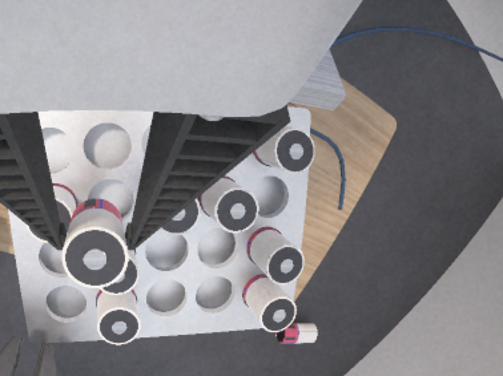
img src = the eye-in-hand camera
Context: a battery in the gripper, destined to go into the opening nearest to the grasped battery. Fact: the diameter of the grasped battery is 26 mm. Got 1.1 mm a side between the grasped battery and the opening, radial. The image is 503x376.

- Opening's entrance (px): (110,201)
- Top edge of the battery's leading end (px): (96,198)
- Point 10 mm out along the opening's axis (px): (111,205)
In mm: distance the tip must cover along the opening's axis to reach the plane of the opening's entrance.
Unclear when looking along the axis: probably 31 to 56 mm. A side view would help.
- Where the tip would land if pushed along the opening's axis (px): (96,204)
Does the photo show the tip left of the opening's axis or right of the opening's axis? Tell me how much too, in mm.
8.9 mm left
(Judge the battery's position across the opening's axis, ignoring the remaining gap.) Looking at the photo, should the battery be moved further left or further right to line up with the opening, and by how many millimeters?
Further right, 8.9 mm
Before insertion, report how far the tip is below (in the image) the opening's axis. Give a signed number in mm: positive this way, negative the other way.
1.6
